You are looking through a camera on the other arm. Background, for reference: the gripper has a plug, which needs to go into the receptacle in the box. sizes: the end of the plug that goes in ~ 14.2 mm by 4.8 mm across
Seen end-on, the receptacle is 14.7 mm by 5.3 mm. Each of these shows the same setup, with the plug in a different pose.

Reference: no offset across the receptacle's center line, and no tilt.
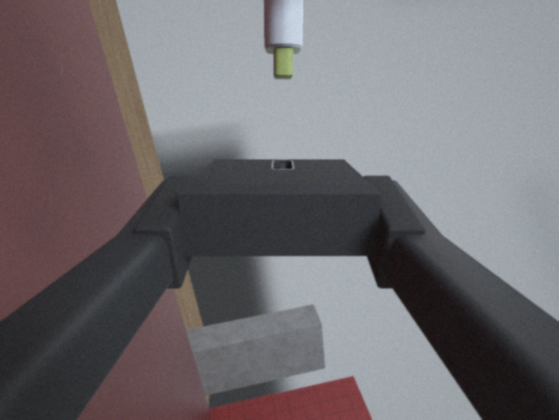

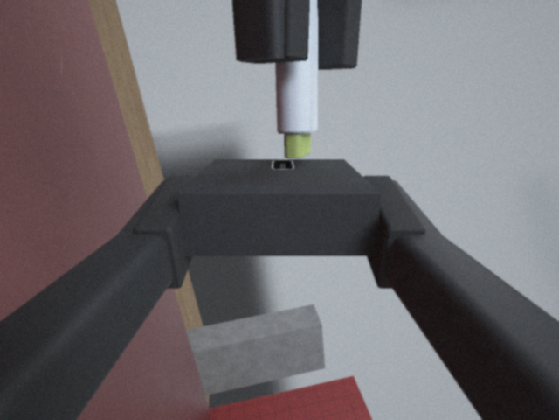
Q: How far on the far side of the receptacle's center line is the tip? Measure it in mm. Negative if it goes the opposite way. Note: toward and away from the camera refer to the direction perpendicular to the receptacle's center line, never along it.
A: 1.4
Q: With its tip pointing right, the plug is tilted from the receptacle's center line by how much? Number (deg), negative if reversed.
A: 2
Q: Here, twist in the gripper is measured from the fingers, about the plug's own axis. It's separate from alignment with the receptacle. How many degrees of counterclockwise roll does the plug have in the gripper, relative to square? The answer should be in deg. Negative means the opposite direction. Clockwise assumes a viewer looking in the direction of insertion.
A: 22
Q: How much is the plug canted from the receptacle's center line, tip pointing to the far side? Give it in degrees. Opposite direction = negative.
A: -2
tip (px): (298, 155)

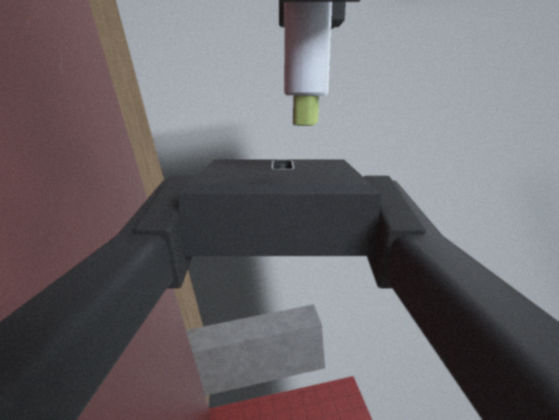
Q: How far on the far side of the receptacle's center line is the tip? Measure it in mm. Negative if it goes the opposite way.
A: -11.4
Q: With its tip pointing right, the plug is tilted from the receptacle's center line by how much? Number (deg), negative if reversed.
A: 0
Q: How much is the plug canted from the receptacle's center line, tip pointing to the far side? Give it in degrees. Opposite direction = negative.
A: 0
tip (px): (306, 123)

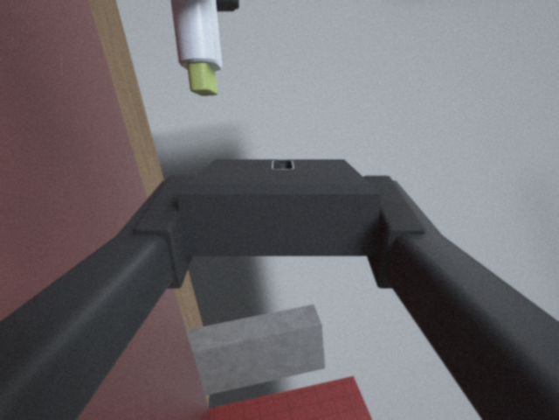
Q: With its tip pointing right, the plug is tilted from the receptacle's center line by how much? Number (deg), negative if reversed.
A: 4
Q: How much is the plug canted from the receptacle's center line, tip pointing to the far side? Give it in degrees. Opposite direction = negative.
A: -5
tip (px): (204, 93)

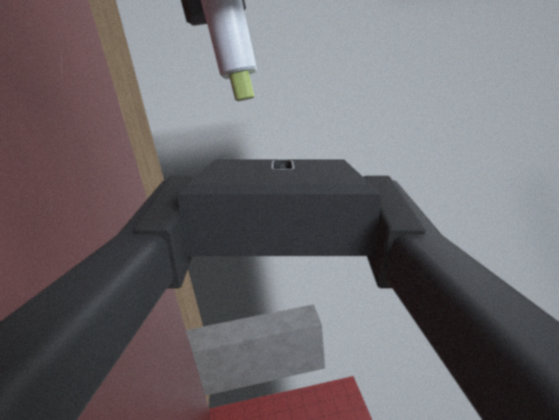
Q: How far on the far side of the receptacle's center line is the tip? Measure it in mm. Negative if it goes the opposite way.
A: 0.8
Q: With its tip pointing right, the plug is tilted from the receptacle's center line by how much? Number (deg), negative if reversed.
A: 12
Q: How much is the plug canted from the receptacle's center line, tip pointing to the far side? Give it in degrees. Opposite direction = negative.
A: -1
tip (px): (245, 99)

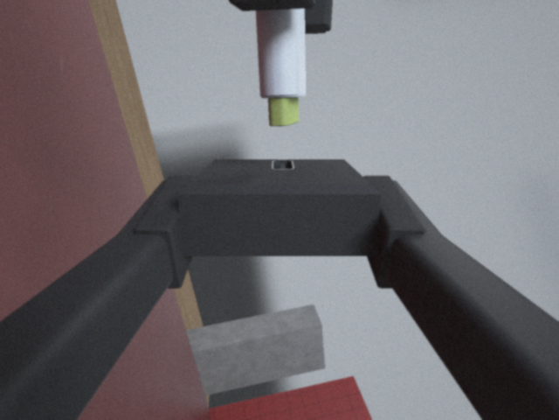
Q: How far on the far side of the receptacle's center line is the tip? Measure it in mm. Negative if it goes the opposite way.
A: -6.6
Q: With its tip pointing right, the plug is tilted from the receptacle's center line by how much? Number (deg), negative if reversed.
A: 2
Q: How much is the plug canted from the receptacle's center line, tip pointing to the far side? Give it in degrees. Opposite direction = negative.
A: 0
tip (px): (284, 124)

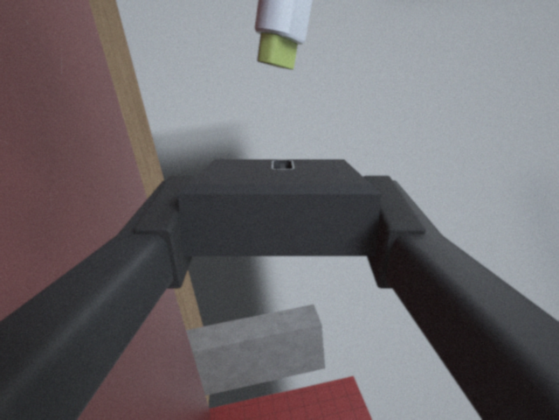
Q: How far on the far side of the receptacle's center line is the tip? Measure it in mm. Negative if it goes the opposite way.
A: -2.5
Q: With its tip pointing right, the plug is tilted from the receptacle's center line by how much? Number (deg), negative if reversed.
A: -10
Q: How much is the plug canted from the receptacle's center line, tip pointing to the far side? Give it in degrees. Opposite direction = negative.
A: 3
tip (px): (276, 66)

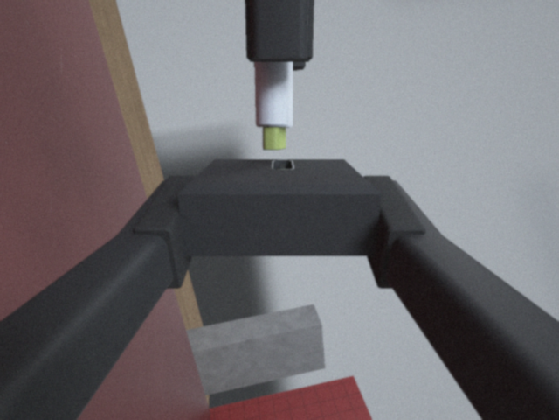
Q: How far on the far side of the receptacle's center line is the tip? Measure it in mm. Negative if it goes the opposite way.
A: 7.5
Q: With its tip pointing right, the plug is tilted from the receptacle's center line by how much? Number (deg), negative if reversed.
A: 0
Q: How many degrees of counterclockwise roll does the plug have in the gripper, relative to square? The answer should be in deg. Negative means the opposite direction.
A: -11
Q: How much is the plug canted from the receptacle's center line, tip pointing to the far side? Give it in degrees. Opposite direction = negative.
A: -5
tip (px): (275, 149)
